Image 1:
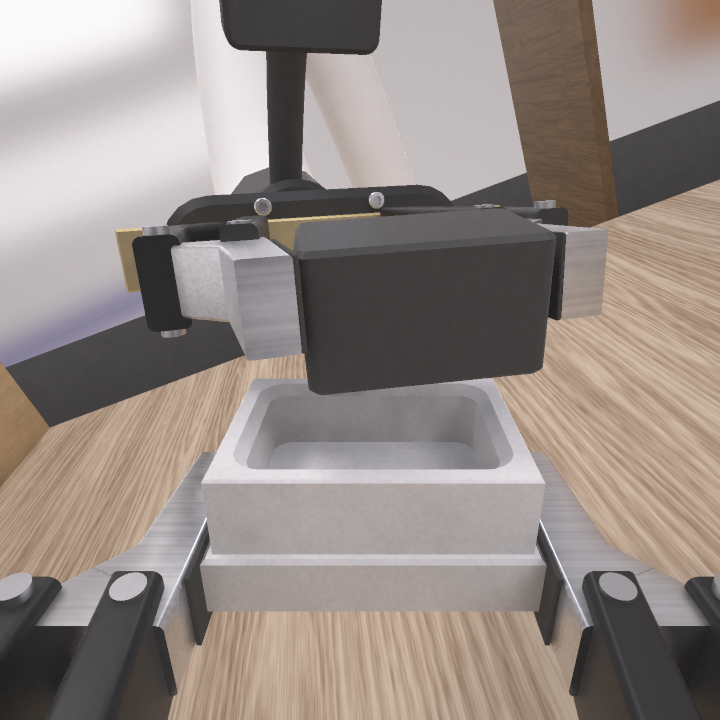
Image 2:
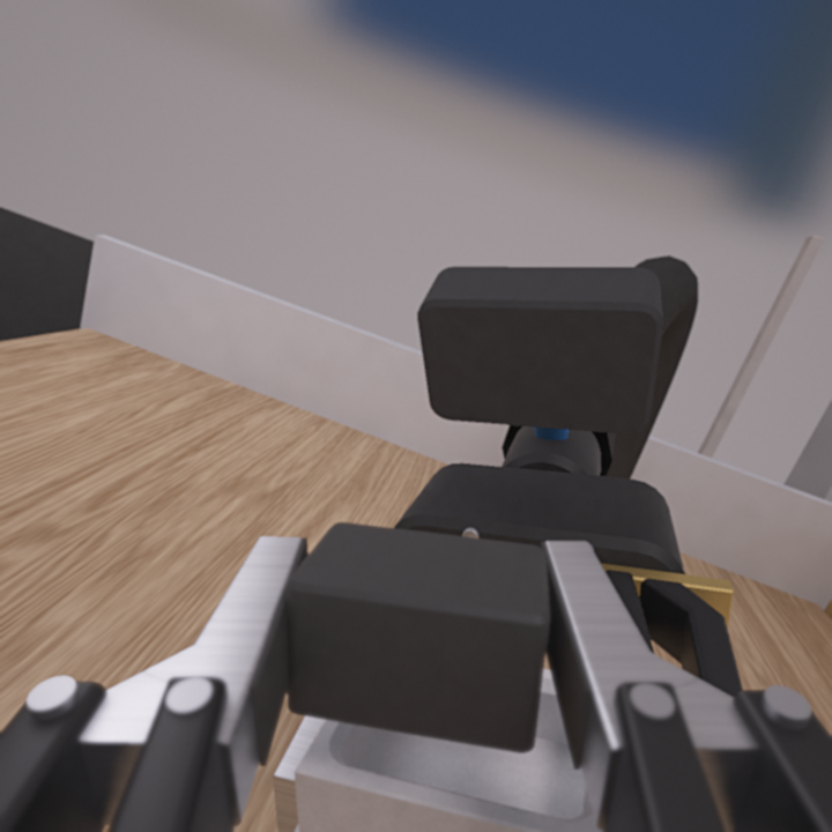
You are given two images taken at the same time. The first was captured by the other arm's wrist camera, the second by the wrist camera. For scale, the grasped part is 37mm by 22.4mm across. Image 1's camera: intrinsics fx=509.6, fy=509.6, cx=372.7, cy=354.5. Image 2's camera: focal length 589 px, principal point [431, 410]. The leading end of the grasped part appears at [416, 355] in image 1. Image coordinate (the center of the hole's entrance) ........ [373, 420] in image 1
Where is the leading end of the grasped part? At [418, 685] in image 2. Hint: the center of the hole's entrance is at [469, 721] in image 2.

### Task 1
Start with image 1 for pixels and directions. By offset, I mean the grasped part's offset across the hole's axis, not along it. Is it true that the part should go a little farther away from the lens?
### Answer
No
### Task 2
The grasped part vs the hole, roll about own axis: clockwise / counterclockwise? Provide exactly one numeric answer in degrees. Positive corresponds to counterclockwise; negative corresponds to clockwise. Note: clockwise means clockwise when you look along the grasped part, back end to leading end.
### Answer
7
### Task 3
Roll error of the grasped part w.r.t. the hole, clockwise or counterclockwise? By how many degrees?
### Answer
7° counterclockwise
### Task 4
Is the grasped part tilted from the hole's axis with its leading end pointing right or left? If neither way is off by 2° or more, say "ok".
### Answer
right
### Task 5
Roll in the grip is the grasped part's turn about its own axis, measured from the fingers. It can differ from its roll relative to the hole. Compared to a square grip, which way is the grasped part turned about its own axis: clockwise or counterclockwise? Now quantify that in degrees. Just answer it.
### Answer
9° clockwise
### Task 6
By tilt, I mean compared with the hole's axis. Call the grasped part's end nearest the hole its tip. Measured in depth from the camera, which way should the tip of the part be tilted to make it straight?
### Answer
Toward the camera
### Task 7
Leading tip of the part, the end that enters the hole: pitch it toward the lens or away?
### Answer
Toward the lens
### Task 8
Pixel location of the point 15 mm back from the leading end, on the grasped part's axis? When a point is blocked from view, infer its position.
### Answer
[414, 271]
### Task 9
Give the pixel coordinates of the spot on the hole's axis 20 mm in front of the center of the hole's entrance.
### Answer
[373, 307]
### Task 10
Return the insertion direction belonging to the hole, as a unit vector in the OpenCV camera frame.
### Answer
[0.00, 0.92, 0.39]
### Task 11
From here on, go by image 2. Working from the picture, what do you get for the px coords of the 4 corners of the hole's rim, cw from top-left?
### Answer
[386, 654], [590, 693], [585, 814], [333, 753]
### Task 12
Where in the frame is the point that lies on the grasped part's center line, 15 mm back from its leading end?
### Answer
[423, 602]
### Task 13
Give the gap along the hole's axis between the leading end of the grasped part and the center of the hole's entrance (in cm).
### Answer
0.98
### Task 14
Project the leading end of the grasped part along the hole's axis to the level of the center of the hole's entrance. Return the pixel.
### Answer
[419, 734]
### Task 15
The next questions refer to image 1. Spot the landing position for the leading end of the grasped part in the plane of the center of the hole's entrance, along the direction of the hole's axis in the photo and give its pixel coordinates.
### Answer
[414, 405]
